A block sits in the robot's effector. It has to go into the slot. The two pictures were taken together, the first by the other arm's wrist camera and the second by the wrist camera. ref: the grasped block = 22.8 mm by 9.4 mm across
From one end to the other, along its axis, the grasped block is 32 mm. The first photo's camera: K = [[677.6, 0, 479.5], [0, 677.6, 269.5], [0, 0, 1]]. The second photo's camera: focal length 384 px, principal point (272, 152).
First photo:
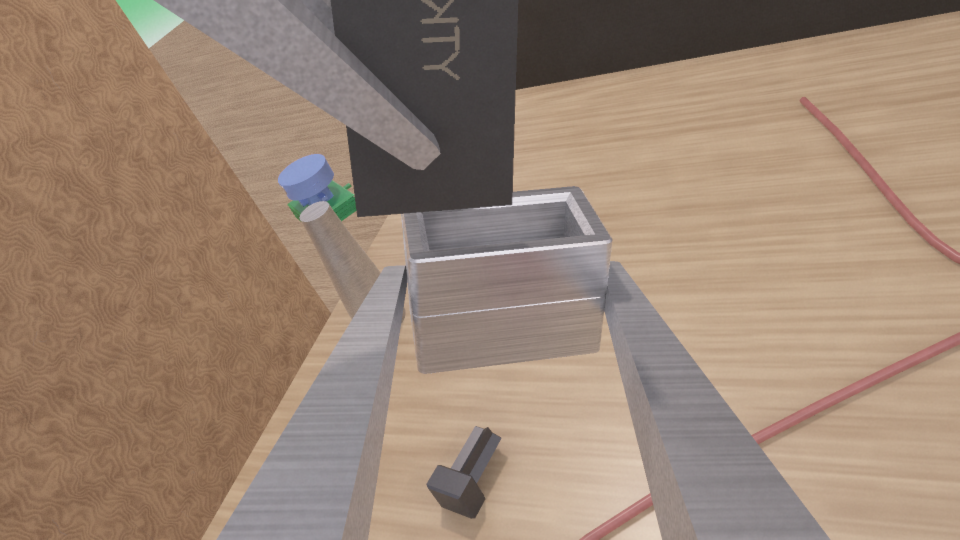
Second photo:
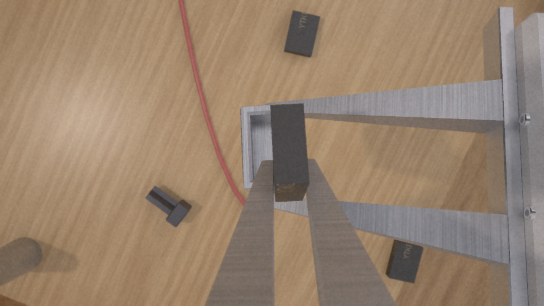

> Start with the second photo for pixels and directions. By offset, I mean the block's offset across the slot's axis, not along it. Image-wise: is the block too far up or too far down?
Too far down
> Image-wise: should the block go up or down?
Up
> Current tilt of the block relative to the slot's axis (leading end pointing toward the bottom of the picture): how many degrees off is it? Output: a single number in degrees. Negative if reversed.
1
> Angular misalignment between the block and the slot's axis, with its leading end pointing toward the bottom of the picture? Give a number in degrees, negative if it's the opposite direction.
1
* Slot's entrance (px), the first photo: (501, 219)
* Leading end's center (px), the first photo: (432, 196)
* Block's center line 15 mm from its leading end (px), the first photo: (428, 101)
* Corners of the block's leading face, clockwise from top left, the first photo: (356, 187), (501, 176), (512, 205), (357, 217)
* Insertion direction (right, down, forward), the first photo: [0.01, 0.82, 0.57]
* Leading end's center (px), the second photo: (287, 169)
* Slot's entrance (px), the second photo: (267, 145)
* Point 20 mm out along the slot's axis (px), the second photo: (264, 128)
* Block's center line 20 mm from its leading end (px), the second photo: (288, 154)
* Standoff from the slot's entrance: 9.2 mm
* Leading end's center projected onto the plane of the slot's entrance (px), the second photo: (286, 174)
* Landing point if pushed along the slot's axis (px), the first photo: (435, 247)
